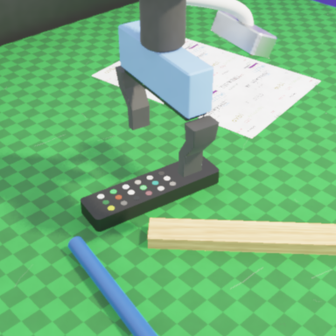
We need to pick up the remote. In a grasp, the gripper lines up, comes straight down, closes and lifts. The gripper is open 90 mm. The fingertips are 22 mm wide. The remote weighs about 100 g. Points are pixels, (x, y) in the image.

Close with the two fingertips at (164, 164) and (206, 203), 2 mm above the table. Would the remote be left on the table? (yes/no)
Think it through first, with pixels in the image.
Way in: clear.
The fingers overlap it by 15 mm from their tips.
Width at the pads: 43 mm
Once gripped, the pads press on it head-on.
Weight: about 100 g
Center of mass: (152, 190), 45 mm horizontally from the middle of where it's gripped
The pads can hold that.
Answer: no
